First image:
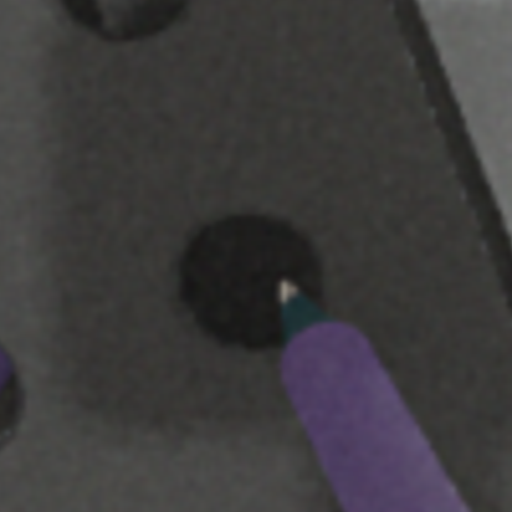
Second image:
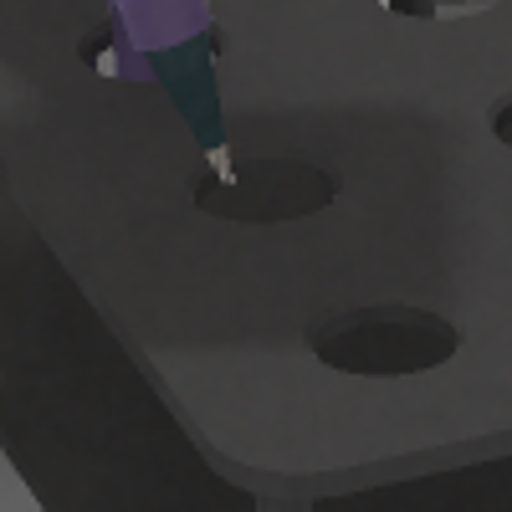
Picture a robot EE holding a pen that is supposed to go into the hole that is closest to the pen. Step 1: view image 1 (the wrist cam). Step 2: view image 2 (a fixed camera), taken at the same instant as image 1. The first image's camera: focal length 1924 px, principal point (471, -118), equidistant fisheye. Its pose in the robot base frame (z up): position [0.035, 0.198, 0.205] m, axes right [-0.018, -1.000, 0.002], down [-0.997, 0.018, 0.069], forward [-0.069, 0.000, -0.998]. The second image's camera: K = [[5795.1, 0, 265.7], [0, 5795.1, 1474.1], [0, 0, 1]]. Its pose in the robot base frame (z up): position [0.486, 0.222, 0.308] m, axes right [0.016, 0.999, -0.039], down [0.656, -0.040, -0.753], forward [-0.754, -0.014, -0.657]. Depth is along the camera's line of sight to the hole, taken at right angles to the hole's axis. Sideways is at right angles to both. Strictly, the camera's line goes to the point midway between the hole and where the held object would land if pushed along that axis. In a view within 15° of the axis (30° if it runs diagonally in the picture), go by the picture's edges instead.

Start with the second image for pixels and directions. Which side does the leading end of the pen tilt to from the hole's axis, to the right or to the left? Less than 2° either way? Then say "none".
right

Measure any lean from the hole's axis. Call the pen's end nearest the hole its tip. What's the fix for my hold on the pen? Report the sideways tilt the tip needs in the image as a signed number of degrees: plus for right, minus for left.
-18°

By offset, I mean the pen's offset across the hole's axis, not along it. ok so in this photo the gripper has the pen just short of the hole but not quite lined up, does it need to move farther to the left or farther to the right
farther to the right

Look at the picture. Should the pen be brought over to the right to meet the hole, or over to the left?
right

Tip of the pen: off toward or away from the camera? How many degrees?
Toward, 11°

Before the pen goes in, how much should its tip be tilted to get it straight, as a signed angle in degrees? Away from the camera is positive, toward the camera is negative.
+11°
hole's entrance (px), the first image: (248, 287)
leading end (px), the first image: (285, 286)
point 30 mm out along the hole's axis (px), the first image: (205, 394)
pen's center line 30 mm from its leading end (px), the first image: (372, 450)
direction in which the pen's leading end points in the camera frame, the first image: [-0.31, -0.23, 0.92]
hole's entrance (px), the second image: (264, 183)
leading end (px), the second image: (229, 183)
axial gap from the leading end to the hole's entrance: 0.3 mm
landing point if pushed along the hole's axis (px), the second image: (229, 186)
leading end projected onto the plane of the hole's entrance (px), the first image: (285, 285)
